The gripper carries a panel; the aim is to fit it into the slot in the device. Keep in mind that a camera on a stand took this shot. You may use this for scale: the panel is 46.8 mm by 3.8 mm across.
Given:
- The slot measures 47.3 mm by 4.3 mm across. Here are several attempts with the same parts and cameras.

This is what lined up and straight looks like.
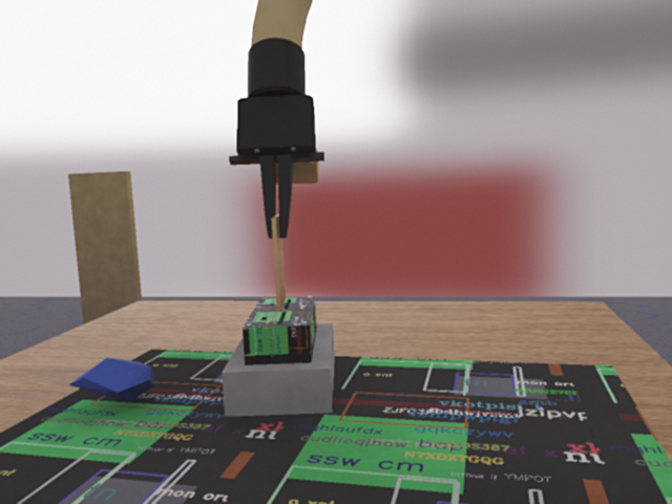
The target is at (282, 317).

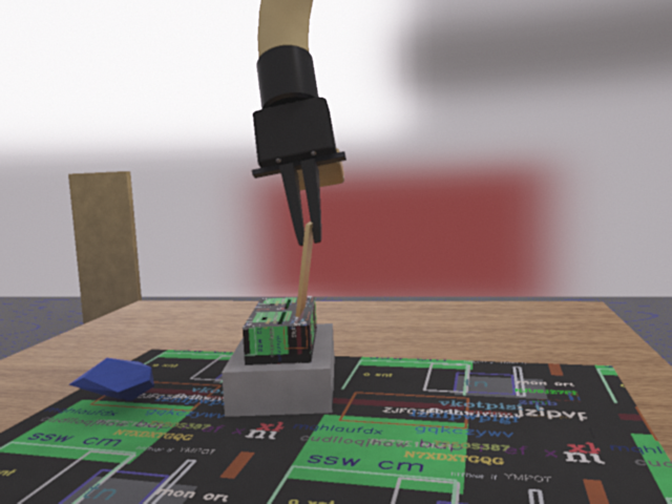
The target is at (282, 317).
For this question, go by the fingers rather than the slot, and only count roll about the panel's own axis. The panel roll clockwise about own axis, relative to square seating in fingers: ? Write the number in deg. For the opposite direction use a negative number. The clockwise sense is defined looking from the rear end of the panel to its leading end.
0

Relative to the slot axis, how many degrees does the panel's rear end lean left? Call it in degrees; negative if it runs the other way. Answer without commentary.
-9
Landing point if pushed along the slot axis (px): (301, 317)

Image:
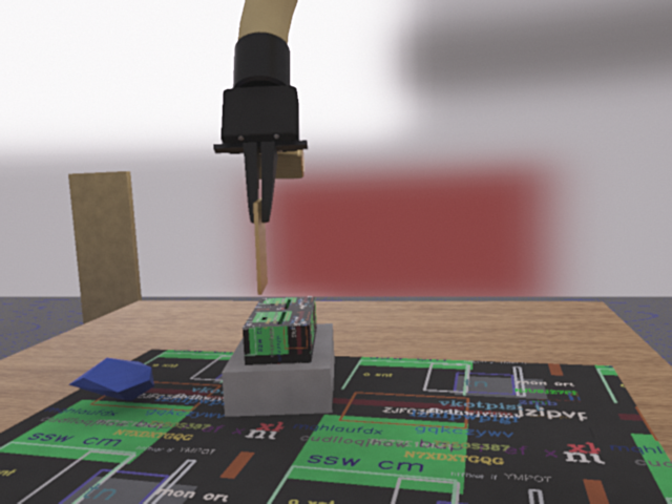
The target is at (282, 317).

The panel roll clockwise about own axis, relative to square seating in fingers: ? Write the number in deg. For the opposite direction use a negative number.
0

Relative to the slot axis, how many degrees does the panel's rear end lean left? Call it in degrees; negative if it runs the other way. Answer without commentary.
-1
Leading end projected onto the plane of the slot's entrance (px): (264, 316)

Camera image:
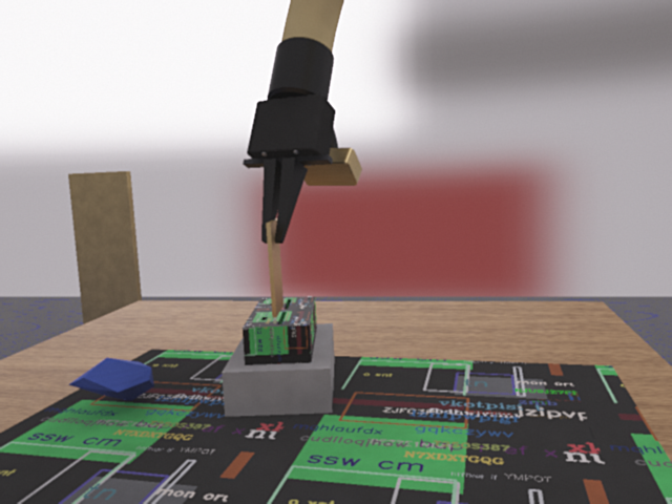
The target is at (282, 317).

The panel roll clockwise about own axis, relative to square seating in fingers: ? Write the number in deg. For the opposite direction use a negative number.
-22

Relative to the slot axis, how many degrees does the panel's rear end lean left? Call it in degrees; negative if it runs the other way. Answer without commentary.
0
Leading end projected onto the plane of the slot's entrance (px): (278, 320)

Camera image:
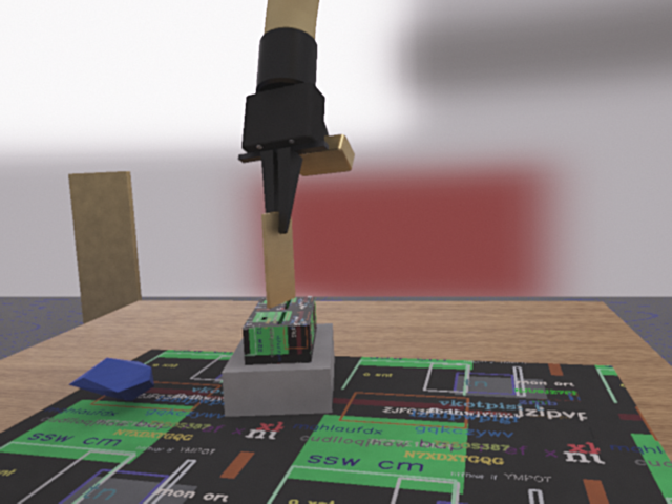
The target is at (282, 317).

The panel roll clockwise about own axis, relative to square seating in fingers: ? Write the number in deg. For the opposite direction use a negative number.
+3

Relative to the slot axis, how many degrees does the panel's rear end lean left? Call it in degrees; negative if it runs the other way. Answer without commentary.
0
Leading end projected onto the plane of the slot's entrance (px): (282, 319)

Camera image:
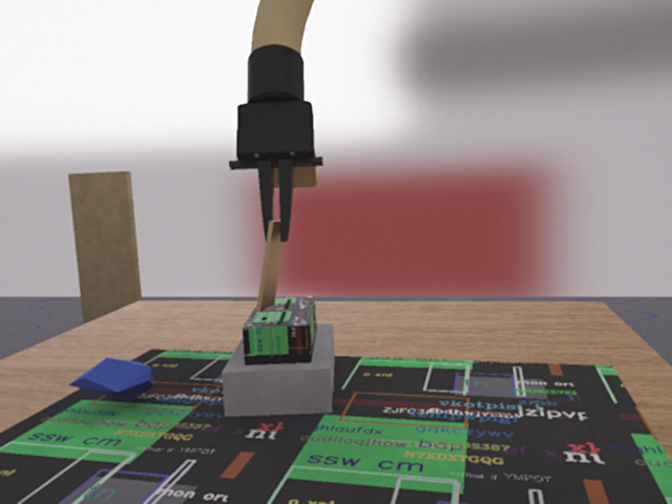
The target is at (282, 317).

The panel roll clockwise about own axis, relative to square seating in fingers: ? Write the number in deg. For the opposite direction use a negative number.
+10

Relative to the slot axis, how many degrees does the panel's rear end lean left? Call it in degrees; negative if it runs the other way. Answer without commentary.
-12
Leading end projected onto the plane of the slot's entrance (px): (266, 316)

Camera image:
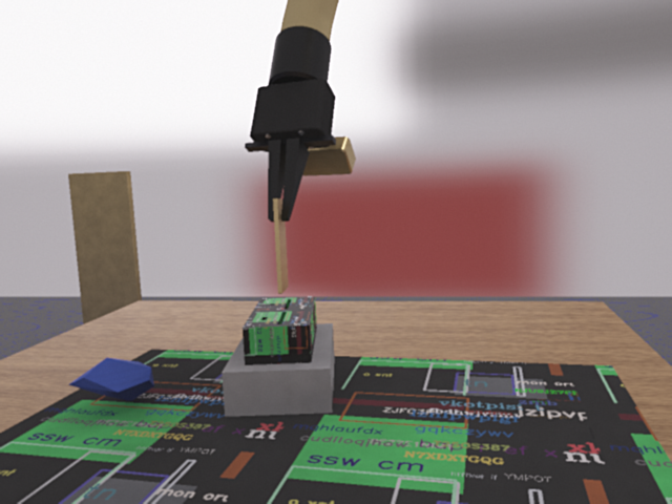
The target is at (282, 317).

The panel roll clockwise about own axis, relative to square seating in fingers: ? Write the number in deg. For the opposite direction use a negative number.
-17

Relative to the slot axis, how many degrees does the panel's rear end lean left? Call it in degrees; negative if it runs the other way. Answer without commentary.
0
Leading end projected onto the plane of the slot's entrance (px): (285, 319)

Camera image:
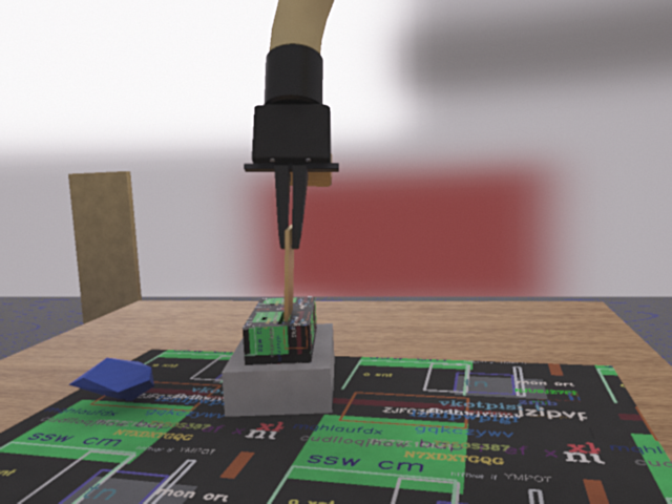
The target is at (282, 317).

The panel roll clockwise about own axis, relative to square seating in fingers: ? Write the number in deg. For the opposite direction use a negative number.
0

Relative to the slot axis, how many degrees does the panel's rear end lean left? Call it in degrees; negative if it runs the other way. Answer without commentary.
-4
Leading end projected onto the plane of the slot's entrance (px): (288, 315)
